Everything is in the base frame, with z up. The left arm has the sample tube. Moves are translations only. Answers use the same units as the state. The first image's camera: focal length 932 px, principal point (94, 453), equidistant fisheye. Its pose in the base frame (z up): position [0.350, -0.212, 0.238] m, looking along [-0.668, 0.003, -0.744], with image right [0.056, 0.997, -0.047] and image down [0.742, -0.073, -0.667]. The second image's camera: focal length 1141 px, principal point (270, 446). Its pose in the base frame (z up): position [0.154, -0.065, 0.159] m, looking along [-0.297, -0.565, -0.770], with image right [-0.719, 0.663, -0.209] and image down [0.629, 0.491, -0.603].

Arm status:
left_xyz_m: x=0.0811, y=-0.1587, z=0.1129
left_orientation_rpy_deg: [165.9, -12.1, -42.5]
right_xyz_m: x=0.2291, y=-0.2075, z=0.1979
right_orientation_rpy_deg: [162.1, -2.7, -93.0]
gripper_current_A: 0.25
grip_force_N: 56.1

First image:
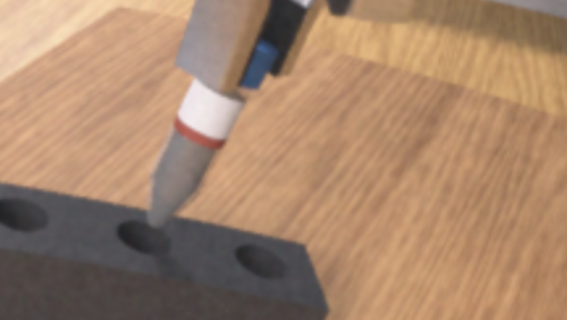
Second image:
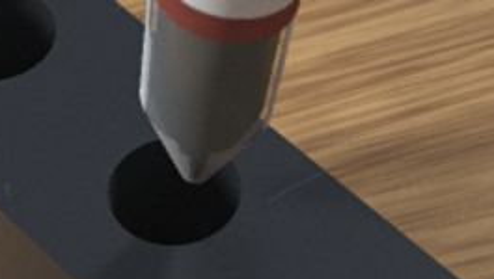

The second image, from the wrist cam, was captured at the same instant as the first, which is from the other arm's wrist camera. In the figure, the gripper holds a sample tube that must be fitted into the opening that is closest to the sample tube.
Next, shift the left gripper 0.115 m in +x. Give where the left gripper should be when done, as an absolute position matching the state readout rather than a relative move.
x=0.1961, y=-0.1587, z=0.1129
